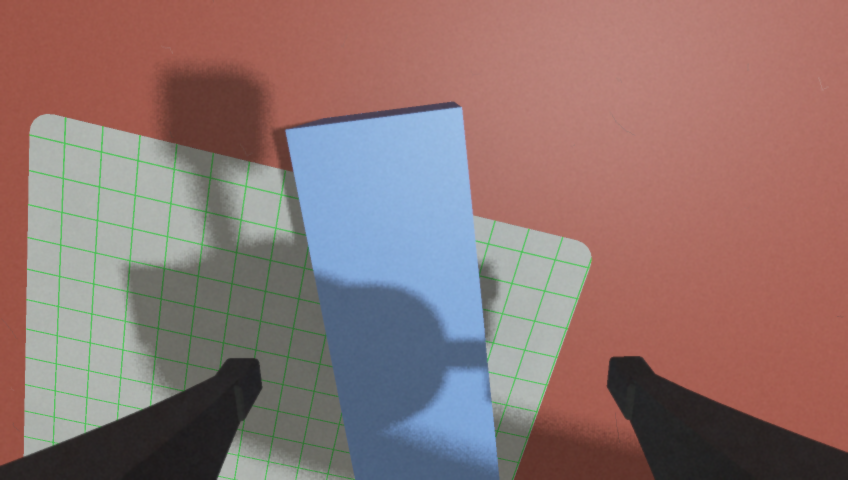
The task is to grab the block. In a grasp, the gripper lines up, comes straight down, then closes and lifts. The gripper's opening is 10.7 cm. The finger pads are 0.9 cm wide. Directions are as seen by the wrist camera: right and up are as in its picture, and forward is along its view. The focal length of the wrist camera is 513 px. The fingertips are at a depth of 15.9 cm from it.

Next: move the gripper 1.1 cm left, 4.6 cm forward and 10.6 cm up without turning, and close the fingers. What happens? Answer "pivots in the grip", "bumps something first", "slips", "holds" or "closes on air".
slips

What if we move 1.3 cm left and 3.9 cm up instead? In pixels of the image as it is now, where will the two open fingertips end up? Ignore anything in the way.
(219, 248) and (565, 245)

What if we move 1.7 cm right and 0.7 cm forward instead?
(321, 368) and (653, 367)

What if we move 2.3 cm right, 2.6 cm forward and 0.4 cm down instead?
(346, 365) and (645, 364)

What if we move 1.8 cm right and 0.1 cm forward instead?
(320, 374) and (665, 372)

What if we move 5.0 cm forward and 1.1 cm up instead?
(299, 315) and (562, 313)

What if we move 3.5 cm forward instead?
(290, 349) and (574, 348)

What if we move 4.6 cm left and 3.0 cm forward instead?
(161, 352) and (451, 351)

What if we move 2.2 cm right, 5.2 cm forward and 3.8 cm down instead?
(354, 432) and (615, 431)
